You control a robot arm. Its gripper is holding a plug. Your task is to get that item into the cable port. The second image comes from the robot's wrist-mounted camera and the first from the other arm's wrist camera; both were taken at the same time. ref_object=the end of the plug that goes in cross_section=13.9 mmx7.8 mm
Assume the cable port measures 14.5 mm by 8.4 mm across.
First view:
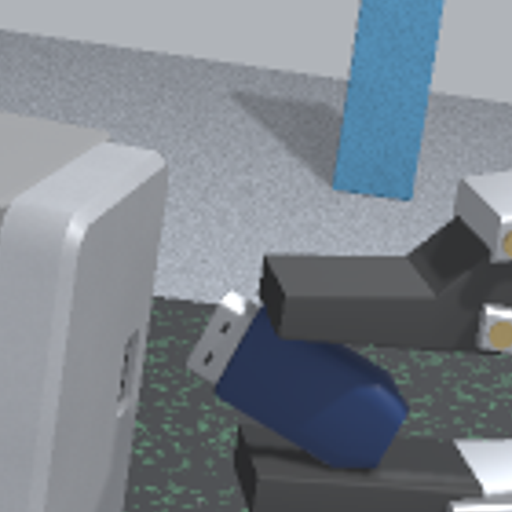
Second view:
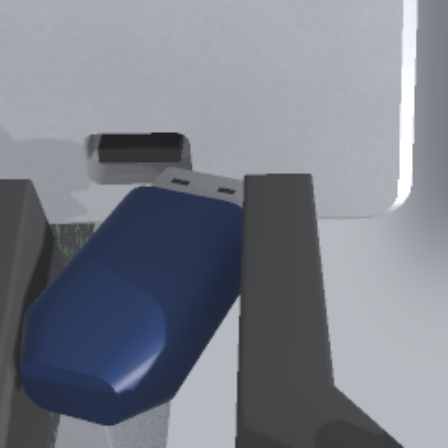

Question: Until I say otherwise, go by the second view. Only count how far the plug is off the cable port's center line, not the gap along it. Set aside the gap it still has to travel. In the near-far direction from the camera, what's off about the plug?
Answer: It's too near the camera.
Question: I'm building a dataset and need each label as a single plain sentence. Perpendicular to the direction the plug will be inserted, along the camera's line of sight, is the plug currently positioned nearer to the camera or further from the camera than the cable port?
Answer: It is positioned nearer to the camera.
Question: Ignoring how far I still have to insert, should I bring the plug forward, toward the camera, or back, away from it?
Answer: I should bring it back.
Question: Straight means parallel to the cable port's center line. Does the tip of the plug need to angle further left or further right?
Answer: Further left
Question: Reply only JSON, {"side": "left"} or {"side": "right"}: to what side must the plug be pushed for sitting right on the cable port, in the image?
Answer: {"side": "left"}
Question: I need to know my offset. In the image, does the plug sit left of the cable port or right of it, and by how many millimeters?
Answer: Right of it, 10.8 mm
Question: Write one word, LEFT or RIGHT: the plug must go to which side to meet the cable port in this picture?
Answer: LEFT
